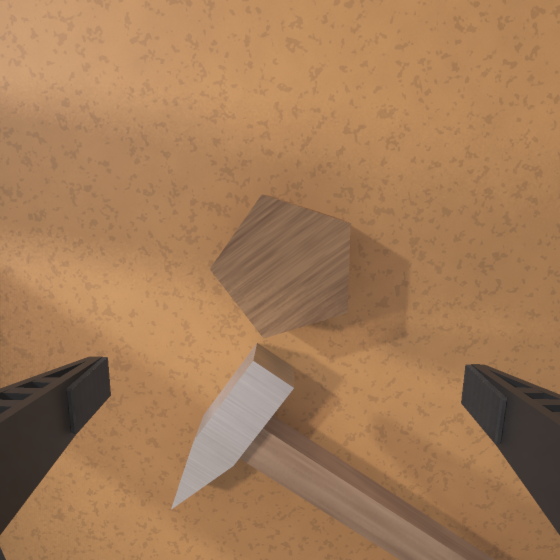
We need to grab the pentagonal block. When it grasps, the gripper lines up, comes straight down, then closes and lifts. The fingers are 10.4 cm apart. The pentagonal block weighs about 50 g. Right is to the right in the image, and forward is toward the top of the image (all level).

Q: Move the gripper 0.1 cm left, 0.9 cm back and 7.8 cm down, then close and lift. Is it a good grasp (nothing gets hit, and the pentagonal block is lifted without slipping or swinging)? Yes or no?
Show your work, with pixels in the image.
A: Open fingertips: (178, 322) and (390, 326)
Their height above the table: 1.4 cm
Way in: clear.
The fingers overlap it by 1.7 cm from their tips.
They meet a corner or a slope.
That's too steep for friction to hold.
Answer: No

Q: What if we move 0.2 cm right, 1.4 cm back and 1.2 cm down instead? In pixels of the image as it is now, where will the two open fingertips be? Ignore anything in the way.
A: (136, 398) and (449, 405)

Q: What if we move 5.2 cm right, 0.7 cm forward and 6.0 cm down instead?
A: (285, 302) and (524, 306)

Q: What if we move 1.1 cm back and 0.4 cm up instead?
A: (106, 418) and (465, 426)

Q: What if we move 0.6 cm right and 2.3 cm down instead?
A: (155, 347) and (451, 353)

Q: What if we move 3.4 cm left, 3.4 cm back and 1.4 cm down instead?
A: (38, 447) and (336, 455)

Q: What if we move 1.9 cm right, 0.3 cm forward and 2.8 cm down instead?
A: (195, 334) and (483, 340)
